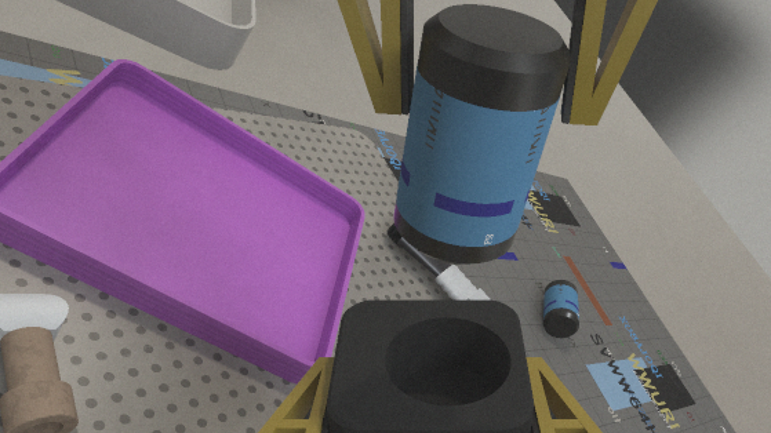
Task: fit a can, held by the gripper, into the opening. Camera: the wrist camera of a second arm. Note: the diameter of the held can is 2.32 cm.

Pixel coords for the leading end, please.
(452, 232)

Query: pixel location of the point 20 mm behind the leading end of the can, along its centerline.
(474, 139)

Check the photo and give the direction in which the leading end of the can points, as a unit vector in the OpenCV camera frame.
[-0.16, 0.74, 0.65]

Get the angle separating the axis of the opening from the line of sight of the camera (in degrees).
46°

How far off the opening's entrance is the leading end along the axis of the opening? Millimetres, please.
30 mm

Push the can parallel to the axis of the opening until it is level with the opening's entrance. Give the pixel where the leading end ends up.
(449, 346)

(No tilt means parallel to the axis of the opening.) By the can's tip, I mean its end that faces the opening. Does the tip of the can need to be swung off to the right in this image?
Yes.

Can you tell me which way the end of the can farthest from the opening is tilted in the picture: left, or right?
Right

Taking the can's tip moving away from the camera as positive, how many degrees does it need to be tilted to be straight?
-4°

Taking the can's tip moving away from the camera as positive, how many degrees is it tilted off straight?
4°

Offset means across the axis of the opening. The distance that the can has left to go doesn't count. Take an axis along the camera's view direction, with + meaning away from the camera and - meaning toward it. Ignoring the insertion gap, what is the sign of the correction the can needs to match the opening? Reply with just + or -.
-

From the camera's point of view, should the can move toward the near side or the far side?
Toward the near side.

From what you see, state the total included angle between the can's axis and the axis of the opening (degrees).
10°
